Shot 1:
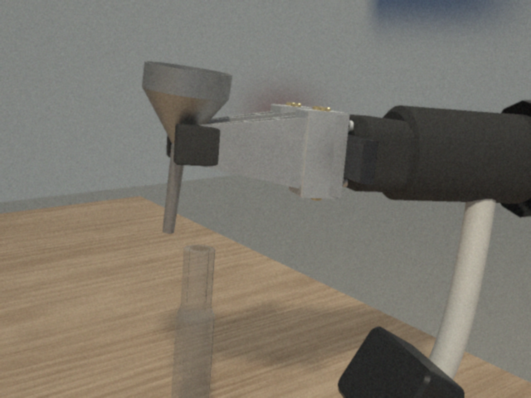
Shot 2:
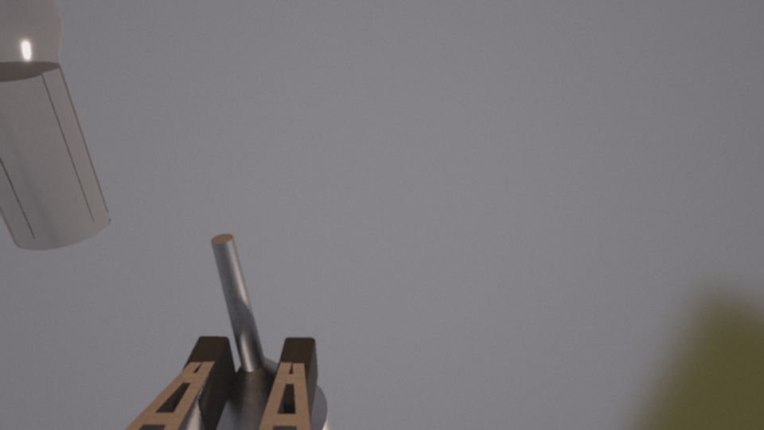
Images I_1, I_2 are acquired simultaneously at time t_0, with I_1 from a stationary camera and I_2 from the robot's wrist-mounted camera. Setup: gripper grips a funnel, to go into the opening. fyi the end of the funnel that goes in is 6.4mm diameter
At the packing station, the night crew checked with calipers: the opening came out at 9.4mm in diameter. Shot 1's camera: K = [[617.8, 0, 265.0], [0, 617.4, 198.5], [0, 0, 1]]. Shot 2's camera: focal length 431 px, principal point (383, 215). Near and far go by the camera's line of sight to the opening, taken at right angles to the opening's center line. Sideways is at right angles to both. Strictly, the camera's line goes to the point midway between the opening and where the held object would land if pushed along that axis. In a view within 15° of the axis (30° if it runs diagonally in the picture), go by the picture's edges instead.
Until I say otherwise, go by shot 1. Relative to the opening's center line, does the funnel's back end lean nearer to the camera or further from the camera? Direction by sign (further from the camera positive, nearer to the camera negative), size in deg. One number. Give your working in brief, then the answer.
If it were straight, the funnel would be seen about 76° from end-on
It's seen about 72° from end-on
Its back end leans 76 - 72 = 4° nearer to the camera, so its tip points further from the camera
Answer: -4

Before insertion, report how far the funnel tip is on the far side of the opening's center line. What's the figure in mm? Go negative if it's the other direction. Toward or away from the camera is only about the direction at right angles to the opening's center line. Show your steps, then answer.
Shot 1: tip at (168, 231), opening at (199, 248)
Shot 2: tip at (222, 238), opening at (64, 229)
Let g be the gap along the axis, d the offset away from shot 1's camera, and s the offset to the right in shot 1
s ≈ -14.6 mm
In shot 1 it looks 6.5 mm out along the axis: 0.97 g + 0.26 d + 0.01 s = 6.5
In shot 2 it looks 27.7 mm across the axis (right is positive): -0.86 d - 0.51 s = 27.7
Solving: g = 13.2 mm, d = -23.6 mm
Answer: -23.6

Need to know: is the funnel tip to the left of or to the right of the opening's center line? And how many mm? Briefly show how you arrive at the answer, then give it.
Tip at (168, 231), opening at (199, 248)
Gap along the axis ≈ 13.2 mm
Pushed straight in, it lands at (166, 260)
Its miss has a component of 32.1 px to the left
Scale that way ≈ 2.2 px/mm
Offset = 32.1 / 2.2 = 14.6 mm
Answer: left, 14.6 mm

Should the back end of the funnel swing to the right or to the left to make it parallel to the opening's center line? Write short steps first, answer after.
Tip at (168, 231)
50 mm back along its center line: (182, 118)
If it were straight, that would be at (174, 116)
The difference has a component of 8.7 px to the right
At about 2.42 px/mm, that's 8.7 / 2.42 = 3.6 mm
Its back end leans asin(3.6 / 50) = 4° that way, so its tip points to the left
Answer: left
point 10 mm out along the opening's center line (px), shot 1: (200, 228)
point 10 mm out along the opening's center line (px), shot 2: (82, 273)
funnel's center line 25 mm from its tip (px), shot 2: (243, 322)
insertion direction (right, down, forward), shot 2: [0.02, -0.88, -0.48]
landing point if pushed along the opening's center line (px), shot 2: (212, 188)
